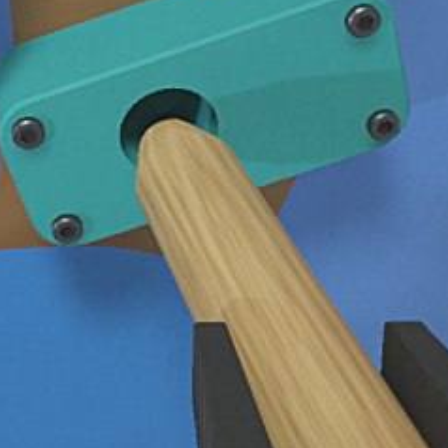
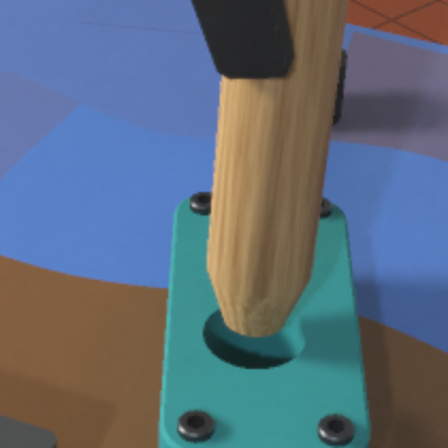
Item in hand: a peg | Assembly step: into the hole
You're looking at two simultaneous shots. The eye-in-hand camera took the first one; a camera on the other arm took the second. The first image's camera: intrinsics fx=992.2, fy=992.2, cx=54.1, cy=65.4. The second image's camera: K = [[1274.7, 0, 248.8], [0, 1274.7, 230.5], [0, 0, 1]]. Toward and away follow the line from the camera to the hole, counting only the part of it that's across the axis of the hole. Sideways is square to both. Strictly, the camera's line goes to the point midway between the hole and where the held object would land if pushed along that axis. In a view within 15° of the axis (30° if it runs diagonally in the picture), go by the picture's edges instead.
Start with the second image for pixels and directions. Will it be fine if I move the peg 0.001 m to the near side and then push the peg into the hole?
Not yet. That move goes the wrong way. Tilt the peg's rear end 5.4 degrees to the near side, pivoting on its tip. Move the peg 0.001 m to the far side. Then push it straight in.
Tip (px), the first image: [168, 145]
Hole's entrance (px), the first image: [169, 132]
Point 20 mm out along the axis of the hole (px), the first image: [195, 201]
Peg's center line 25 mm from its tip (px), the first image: [220, 238]
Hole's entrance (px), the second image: [254, 333]
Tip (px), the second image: [254, 318]
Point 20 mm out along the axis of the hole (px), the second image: [261, 235]
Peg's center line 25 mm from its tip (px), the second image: [268, 183]
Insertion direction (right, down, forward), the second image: [-0.05, 0.80, 0.60]
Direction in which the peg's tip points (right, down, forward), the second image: [-0.08, 0.85, 0.52]
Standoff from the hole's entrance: 0.004 m
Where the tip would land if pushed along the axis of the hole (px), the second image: [252, 337]
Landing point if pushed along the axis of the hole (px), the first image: [163, 132]
